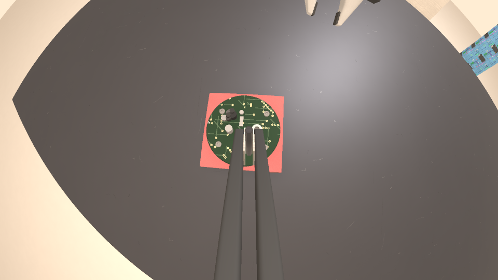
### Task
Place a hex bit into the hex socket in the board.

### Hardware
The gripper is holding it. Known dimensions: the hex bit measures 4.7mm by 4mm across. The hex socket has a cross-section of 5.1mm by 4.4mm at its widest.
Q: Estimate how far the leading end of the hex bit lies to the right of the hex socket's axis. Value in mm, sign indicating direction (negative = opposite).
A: -6.4
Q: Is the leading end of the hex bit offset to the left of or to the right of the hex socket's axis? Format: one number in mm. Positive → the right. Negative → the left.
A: -6.4
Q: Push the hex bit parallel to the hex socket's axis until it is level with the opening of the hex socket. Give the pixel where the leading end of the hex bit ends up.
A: (249, 153)
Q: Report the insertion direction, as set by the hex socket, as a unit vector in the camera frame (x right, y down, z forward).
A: [0.03, 0.24, 0.97]
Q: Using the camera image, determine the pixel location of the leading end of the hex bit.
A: (249, 153)
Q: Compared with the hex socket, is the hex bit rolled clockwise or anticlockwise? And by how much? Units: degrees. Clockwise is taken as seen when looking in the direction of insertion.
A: Can't tell exactly from this view: probably between 5° clockwise and 39° anticlockwise. I'd look again from closer, or from another side.
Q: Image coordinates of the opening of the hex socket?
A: (256, 129)
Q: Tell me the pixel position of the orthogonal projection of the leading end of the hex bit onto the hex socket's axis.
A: (256, 128)
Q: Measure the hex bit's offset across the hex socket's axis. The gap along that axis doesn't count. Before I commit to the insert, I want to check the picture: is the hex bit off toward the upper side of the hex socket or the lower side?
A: It's off toward the lower side in the picture.
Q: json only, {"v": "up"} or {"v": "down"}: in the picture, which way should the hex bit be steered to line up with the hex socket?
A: {"v": "up"}
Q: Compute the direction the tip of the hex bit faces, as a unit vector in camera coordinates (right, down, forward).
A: [0.00, 0.29, 0.96]
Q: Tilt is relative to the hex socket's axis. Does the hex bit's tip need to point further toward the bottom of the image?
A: No
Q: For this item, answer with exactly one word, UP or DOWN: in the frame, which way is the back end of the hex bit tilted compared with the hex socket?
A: UP
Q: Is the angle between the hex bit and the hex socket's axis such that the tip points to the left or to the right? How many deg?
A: 2° left
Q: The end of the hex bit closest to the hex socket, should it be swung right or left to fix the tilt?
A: It should be swung right.
